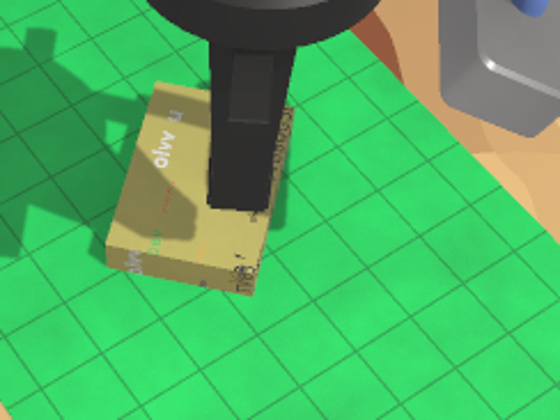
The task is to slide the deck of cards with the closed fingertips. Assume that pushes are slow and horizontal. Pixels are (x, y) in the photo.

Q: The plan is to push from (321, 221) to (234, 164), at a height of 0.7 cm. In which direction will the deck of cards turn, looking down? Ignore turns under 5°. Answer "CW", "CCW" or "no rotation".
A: CCW
